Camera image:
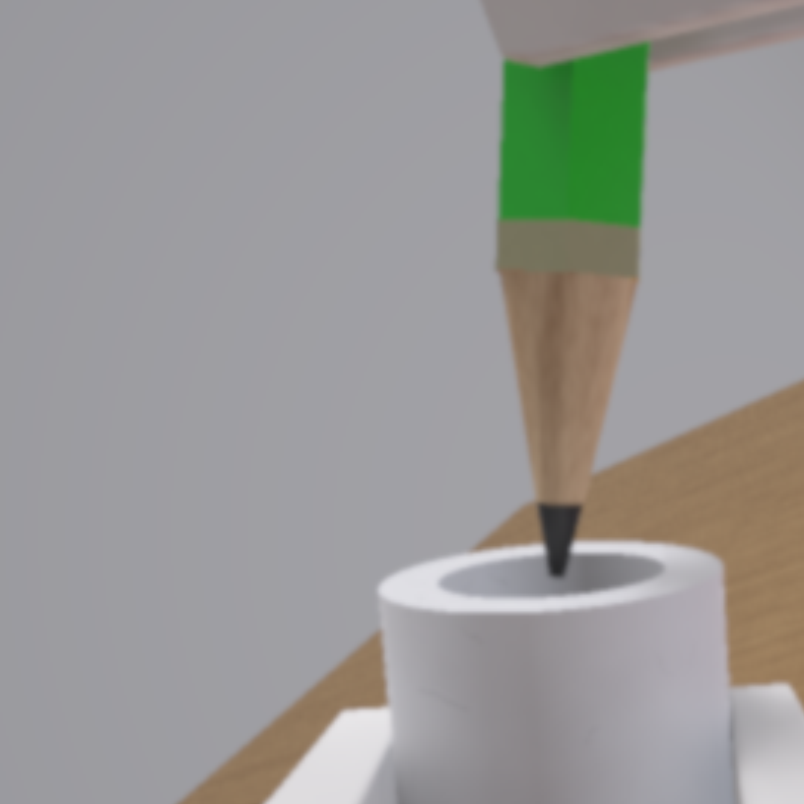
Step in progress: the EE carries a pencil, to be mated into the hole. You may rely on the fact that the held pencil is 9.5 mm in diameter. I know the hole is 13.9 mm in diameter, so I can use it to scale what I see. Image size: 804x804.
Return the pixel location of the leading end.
(556, 576)
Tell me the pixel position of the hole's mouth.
(552, 573)
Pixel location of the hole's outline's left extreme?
(437, 582)
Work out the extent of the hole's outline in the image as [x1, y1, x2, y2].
[437, 552, 664, 598]
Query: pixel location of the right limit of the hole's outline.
(665, 565)
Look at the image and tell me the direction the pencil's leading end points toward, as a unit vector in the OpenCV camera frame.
[-0.05, 1.00, 0.08]
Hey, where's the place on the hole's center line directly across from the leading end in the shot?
(552, 570)
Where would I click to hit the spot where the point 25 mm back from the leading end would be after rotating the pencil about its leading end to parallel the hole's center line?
(527, 148)
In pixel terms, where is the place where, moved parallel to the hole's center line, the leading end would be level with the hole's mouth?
(557, 580)
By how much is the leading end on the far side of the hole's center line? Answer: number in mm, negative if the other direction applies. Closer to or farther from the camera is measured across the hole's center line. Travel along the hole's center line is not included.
-2.0
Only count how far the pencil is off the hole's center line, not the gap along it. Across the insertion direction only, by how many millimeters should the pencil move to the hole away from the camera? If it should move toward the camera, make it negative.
+2.0 mm
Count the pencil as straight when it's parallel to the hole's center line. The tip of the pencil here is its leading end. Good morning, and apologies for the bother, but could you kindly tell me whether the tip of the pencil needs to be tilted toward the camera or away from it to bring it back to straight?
Away
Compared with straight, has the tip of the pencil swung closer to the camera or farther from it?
closer
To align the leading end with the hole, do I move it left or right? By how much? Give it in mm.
Left, 0.3 mm
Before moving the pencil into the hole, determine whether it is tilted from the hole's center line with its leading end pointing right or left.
Left
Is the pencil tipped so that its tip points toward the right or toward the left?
Its tip points toward the left.
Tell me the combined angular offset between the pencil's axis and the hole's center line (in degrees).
8°
